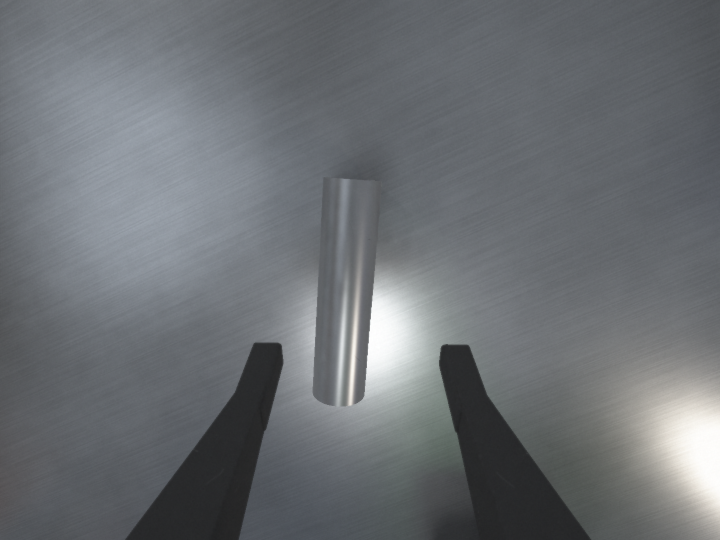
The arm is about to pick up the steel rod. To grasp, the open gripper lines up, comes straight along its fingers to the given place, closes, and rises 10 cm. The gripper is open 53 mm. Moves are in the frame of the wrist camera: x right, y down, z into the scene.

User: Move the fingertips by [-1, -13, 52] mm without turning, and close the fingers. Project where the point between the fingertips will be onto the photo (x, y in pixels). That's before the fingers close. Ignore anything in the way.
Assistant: [358, 303]

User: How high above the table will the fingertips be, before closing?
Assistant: 26 mm

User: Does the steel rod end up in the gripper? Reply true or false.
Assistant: false
